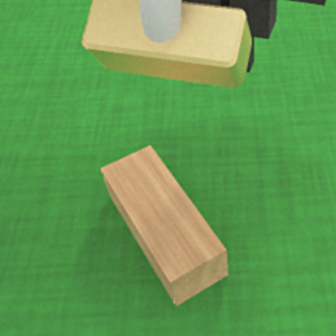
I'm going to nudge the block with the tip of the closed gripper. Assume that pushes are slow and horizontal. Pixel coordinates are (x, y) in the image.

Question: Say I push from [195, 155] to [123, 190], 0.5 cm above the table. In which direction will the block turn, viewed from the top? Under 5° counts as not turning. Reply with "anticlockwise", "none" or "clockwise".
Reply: anticlockwise

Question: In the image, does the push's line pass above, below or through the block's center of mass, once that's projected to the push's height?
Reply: Above it

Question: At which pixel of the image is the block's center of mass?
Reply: [162, 220]
